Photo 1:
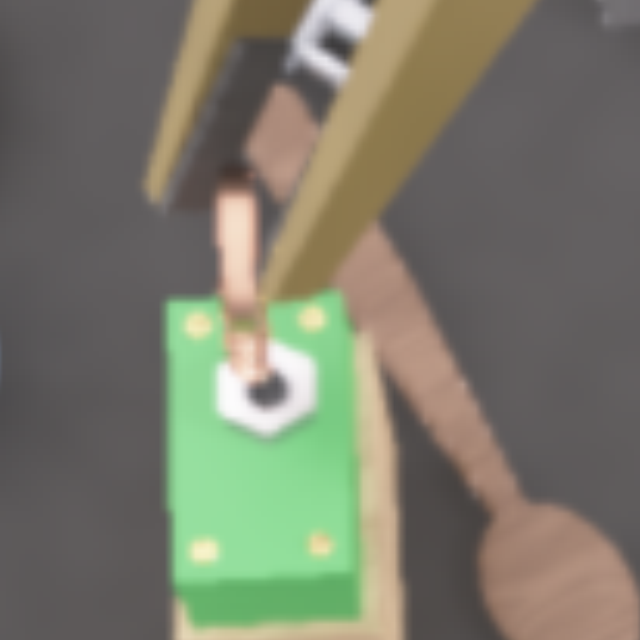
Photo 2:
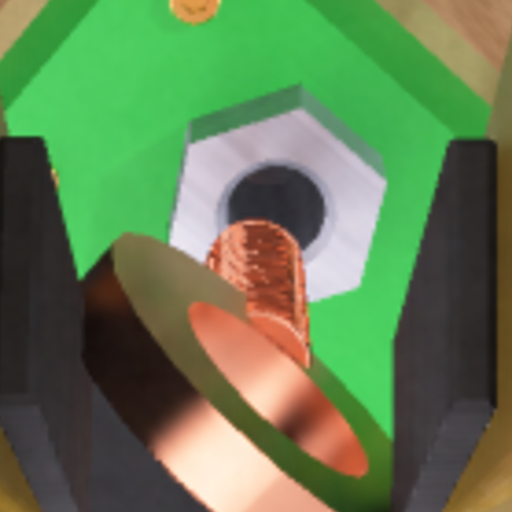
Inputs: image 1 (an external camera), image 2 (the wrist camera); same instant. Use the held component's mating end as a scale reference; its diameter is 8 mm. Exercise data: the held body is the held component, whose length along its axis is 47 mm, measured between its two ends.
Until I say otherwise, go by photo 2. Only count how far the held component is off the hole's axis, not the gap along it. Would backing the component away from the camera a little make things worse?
Yes

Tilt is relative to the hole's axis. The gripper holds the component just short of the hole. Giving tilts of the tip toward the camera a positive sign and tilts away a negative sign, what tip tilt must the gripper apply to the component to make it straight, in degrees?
+8.4°

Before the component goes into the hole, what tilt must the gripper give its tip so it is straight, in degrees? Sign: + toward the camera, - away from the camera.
+8.4°

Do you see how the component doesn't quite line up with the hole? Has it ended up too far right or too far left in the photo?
It's ended up too far left.

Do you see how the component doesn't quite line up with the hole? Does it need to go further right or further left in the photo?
It needs to go further right.
